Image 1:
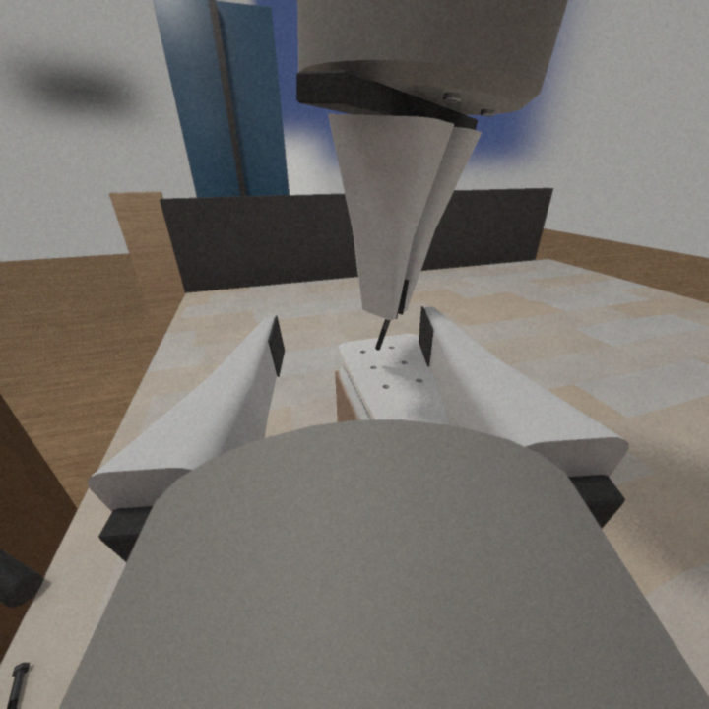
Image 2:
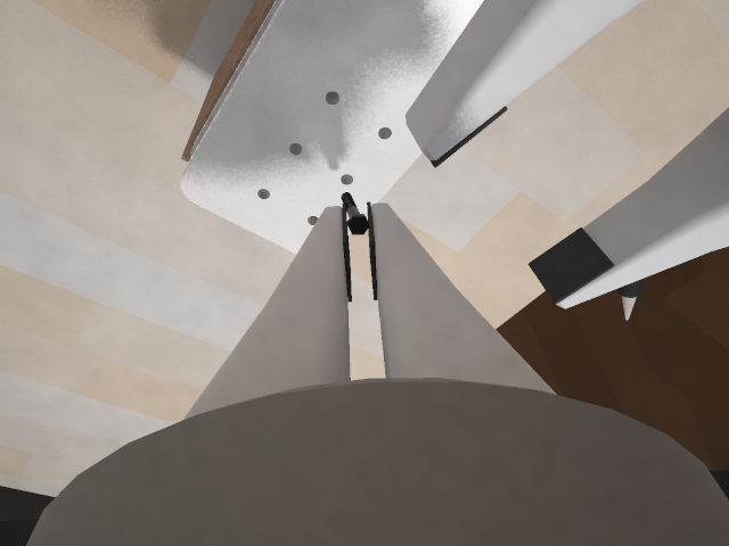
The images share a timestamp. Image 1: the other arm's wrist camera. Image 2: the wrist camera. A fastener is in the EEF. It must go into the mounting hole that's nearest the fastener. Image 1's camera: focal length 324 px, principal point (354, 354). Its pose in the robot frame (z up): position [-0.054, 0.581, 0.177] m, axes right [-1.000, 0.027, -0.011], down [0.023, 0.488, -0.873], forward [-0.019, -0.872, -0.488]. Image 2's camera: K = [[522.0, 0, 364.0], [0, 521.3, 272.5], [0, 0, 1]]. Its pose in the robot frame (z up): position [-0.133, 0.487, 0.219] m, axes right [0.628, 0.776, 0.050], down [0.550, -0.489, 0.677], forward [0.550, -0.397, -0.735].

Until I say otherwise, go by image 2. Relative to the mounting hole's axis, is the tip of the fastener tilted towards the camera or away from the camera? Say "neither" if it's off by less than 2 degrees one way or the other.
away
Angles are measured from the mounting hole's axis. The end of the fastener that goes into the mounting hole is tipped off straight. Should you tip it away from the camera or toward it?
toward
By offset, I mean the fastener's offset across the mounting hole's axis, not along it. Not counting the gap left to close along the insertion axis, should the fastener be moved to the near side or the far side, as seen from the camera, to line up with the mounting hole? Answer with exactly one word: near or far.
far
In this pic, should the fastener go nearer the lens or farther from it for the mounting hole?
Farther
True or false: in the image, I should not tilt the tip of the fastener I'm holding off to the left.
True
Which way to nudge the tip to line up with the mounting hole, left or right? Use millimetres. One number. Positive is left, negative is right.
0
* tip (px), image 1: (377, 348)
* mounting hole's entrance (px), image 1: (373, 367)
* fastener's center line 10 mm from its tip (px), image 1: (382, 334)
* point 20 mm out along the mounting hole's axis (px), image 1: (374, 333)
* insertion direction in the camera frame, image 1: [0.01, 0.87, 0.49]
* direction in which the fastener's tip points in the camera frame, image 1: [-0.20, 0.69, 0.70]
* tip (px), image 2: (346, 197)
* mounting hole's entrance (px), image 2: (346, 179)
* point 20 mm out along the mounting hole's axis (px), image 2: (348, 220)
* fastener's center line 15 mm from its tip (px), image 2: (353, 212)
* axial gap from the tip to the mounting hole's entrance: 12 mm
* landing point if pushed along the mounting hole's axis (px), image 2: (345, 174)
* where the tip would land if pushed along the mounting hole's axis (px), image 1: (377, 368)
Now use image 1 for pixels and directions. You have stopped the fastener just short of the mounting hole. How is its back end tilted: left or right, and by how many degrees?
Right, 13.0°
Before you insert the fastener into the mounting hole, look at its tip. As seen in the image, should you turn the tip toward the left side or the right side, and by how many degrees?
The right side, 13.0 degrees
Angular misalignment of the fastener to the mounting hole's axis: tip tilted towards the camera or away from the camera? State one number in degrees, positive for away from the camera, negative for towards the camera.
+15.6
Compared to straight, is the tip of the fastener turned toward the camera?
No
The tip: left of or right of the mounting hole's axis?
right
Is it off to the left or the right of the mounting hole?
right
